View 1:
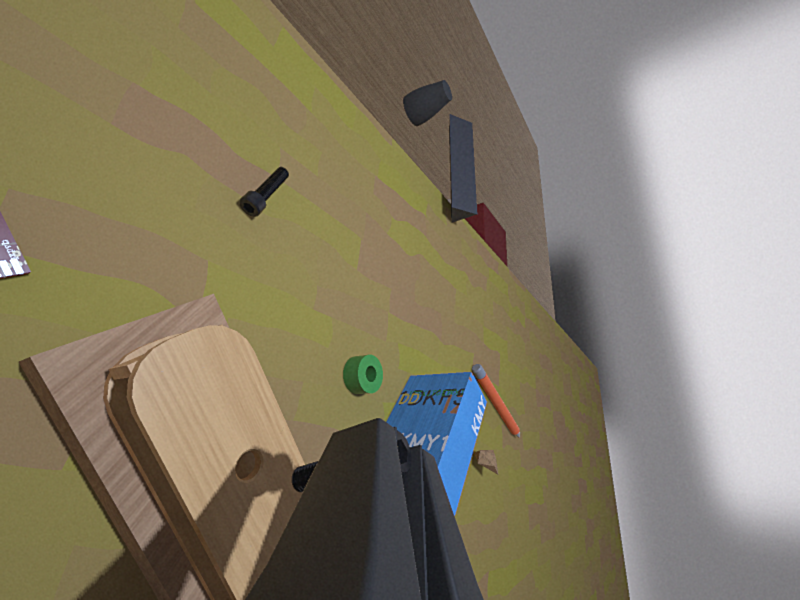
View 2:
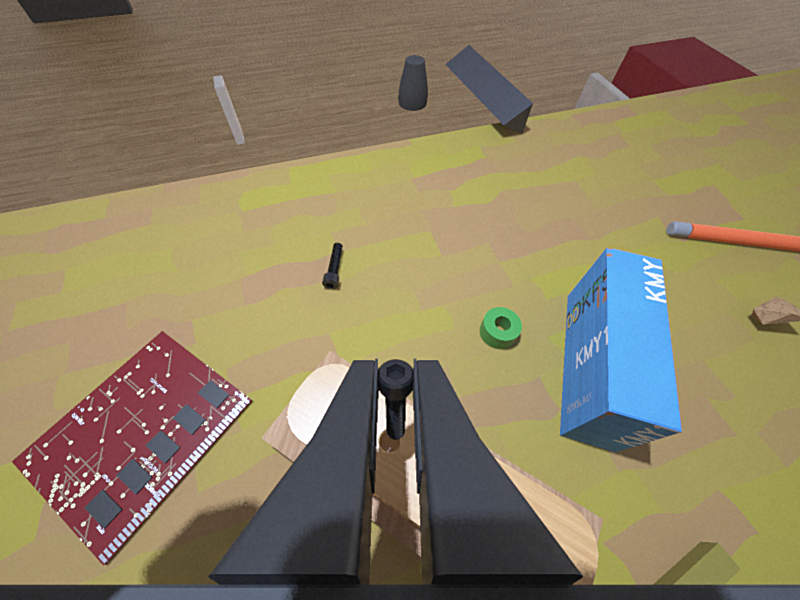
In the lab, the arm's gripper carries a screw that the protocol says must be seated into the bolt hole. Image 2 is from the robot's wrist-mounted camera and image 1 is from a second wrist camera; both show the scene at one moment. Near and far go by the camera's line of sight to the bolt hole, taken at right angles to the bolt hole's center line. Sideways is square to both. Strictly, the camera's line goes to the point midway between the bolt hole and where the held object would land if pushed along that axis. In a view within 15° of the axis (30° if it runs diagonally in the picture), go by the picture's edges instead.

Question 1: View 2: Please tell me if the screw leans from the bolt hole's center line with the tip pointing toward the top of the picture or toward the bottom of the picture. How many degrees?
down, 17 degrees
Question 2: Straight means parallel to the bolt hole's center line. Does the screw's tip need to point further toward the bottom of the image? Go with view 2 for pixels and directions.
No
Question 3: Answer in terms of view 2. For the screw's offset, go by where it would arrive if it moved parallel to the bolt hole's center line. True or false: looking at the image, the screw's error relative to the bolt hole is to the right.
True
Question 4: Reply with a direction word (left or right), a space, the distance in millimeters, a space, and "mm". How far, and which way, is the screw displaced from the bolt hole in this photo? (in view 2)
right 1.7 mm
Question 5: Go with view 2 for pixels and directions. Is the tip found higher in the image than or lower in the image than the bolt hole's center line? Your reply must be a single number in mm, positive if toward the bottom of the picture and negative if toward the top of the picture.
0.9
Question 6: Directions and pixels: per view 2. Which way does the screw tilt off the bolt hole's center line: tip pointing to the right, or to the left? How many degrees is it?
right, 1 degree
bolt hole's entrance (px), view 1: (249, 465)
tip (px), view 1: (299, 479)
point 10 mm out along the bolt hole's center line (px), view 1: (271, 469)
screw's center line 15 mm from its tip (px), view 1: (347, 466)
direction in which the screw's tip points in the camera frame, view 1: [-0.83, 0.40, 0.40]
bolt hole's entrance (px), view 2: (389, 441)
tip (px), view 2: (395, 431)
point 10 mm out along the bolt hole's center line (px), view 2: (390, 435)
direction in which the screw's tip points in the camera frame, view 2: [0.00, 0.75, 0.66]
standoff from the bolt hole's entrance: 20.1 mm
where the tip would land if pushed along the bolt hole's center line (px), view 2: (394, 443)
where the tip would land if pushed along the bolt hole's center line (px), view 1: (253, 470)
